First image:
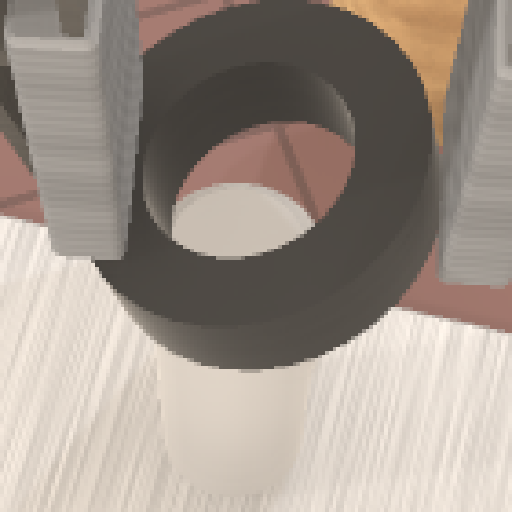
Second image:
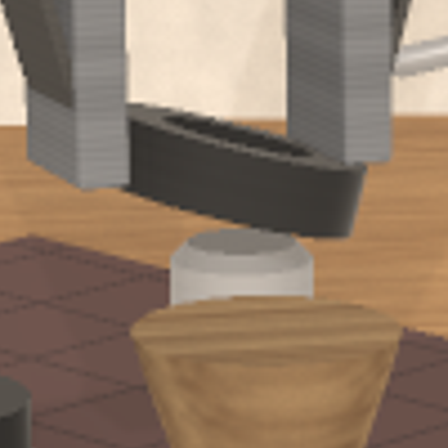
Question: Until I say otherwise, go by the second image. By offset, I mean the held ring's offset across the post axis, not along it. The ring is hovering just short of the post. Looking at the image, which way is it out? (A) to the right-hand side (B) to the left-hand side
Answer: B
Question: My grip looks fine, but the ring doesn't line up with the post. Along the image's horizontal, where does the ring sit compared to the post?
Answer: To the left of it.
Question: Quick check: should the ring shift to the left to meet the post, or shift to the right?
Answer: It should shift to the right.
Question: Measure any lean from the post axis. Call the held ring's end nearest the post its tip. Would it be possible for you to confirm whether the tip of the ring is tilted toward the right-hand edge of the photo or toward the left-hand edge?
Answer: It is tilted toward the left-hand edge.
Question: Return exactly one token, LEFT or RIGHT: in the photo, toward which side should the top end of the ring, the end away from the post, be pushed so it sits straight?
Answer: LEFT
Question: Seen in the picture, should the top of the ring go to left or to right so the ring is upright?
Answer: left
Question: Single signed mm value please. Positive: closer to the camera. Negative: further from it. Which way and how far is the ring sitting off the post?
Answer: 2
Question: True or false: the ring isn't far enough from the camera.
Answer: True
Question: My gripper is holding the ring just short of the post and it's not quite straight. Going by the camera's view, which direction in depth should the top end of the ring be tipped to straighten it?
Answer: Toward the camera
